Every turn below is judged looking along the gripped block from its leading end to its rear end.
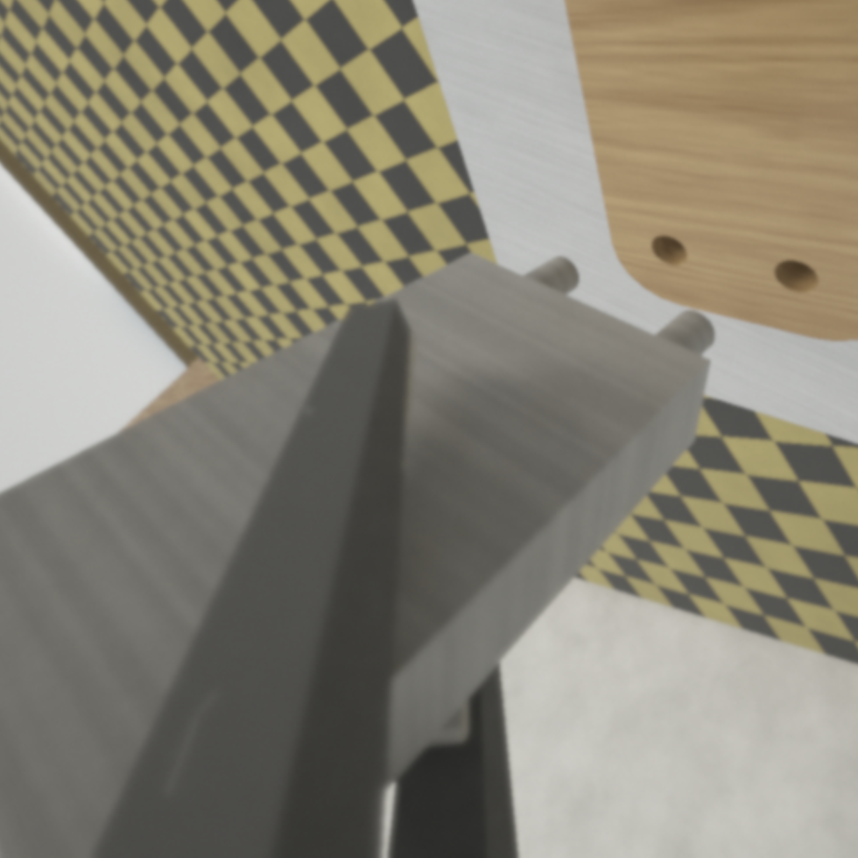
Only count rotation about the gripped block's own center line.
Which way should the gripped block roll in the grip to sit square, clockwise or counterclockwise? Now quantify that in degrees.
8° clockwise
